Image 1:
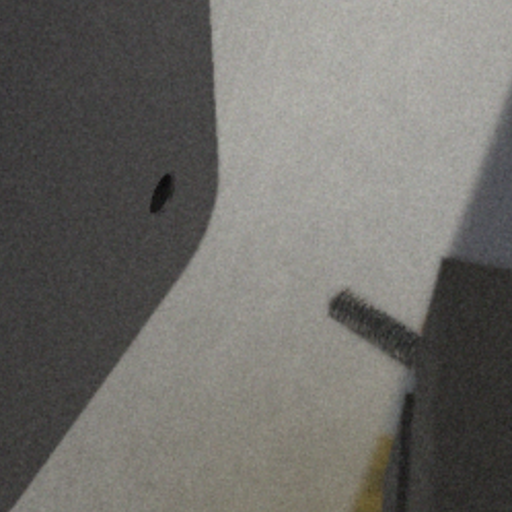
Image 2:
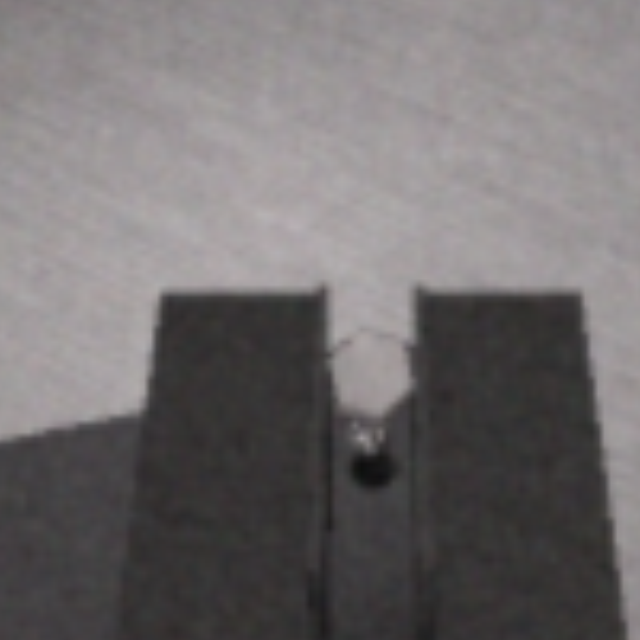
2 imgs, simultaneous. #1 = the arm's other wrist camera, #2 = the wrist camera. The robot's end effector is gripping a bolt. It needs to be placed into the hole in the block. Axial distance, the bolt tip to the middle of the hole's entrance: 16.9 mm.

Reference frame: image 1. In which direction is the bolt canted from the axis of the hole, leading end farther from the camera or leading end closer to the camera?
Farther
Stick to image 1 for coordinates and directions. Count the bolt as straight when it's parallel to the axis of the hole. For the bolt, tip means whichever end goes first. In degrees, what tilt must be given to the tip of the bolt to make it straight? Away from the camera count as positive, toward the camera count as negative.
-9°
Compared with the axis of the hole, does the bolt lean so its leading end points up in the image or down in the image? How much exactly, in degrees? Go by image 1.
Up, 9°
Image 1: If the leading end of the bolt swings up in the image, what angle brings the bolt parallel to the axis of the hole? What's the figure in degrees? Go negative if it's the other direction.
-9
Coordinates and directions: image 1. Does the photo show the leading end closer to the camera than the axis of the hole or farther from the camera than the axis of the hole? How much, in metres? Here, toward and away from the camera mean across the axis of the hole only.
Closer, 0.0029 m
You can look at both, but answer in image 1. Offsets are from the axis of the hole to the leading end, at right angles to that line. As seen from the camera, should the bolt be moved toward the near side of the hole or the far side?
far
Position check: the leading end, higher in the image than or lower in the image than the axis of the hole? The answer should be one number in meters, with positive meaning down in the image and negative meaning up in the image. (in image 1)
+0.0022
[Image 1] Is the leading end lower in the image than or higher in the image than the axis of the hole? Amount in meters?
Lower, 0.0022 m
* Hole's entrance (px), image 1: x=163, y=195
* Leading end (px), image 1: x=337, y=301
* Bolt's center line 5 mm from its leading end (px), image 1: x=389, y=335
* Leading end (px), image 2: x=368, y=429
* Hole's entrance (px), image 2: x=373, y=467
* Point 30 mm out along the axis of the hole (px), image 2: x=375, y=292
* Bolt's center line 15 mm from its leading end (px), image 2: x=370, y=388
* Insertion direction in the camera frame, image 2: [-0.01, 0.40, 0.92]
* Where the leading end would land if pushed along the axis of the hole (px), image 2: x=368, y=511
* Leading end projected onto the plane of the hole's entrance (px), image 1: x=138, y=214
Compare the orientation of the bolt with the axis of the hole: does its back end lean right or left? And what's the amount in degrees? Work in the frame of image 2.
0°
